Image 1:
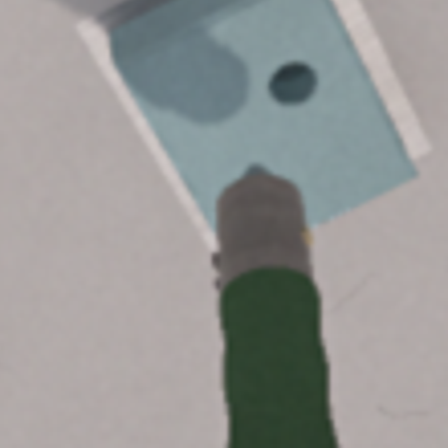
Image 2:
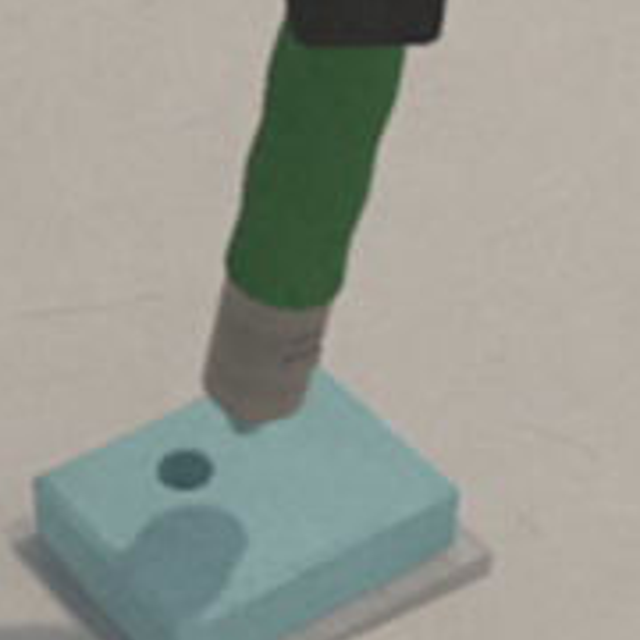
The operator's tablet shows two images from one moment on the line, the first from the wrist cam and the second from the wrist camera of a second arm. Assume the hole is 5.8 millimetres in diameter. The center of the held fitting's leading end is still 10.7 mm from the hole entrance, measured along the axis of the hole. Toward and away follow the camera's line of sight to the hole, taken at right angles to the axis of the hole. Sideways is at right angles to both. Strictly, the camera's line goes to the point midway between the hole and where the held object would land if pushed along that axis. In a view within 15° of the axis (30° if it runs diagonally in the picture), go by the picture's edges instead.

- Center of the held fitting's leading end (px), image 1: (255, 171)
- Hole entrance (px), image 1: (293, 84)
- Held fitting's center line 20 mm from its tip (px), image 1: (268, 299)
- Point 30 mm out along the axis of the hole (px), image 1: (346, 227)
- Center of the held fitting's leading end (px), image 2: (243, 426)
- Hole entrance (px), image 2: (184, 468)
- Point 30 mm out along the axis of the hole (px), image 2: (178, 230)
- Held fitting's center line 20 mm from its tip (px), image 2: (283, 271)
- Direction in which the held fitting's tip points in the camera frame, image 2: [-0.13, 0.64, 0.76]
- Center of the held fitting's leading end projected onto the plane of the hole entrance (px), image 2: (243, 506)
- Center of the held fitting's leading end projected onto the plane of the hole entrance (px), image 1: (241, 124)
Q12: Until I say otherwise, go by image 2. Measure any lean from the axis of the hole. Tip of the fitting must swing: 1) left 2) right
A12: 2
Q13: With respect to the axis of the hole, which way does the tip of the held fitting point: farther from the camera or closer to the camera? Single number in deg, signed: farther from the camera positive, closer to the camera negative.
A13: 3
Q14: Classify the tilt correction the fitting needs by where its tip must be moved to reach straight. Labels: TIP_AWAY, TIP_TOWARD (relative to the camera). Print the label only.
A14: TIP_TOWARD
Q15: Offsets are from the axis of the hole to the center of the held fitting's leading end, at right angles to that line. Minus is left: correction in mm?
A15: -5.8 mm
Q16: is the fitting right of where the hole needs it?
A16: yes
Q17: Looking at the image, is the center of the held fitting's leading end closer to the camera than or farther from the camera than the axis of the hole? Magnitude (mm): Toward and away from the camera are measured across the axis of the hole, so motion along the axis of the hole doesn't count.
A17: 5.4 mm closer
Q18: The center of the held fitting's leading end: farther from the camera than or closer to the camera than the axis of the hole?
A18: Closer
